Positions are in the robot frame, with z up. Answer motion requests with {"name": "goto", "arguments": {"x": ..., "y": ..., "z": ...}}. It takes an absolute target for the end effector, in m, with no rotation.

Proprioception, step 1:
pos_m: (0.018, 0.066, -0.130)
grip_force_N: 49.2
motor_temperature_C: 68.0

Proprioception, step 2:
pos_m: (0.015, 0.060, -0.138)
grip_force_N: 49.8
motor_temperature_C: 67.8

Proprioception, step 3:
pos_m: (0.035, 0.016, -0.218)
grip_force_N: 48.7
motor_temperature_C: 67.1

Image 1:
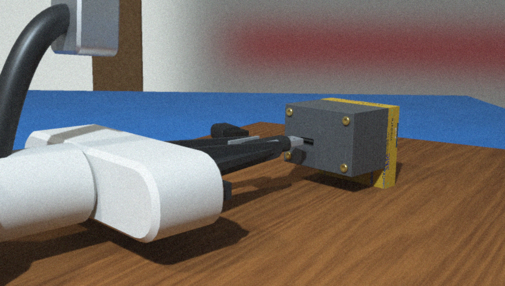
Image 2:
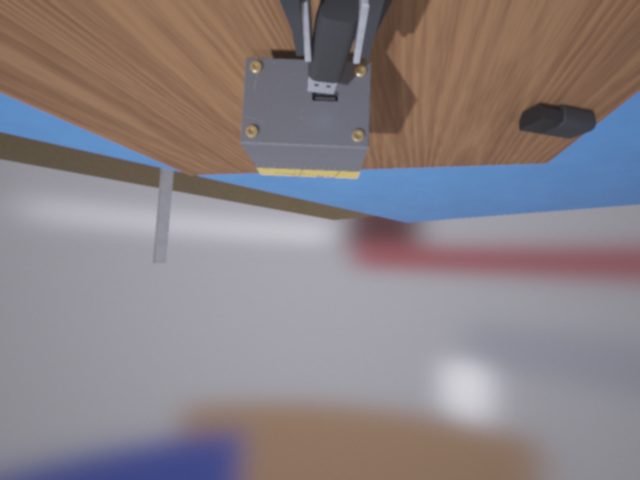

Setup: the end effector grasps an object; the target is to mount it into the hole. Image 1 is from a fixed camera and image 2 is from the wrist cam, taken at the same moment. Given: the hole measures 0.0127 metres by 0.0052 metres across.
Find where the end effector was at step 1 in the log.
(0.018, 0.066, -0.130)
